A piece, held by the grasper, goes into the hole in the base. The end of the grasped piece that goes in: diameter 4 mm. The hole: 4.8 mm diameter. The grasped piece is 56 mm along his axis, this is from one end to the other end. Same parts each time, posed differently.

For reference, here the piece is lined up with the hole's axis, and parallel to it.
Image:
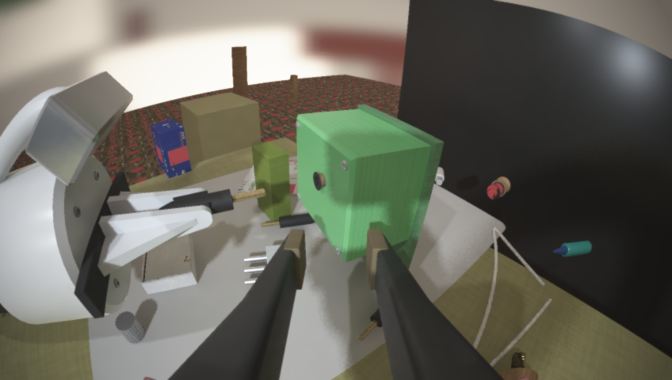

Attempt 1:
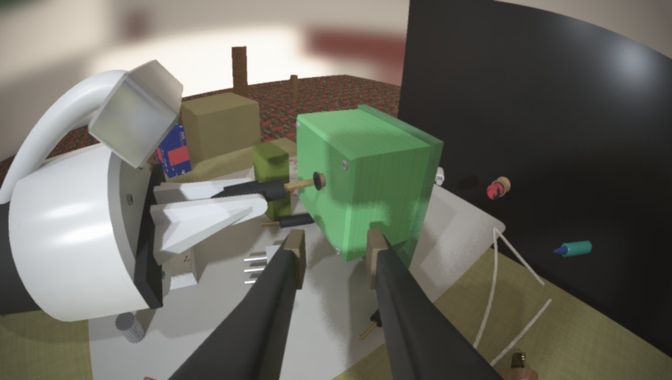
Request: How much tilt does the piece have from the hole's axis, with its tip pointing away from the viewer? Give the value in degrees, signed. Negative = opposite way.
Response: +0.4
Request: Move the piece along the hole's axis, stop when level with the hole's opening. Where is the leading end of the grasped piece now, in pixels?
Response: (316, 181)
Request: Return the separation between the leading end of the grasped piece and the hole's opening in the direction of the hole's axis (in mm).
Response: 2.0
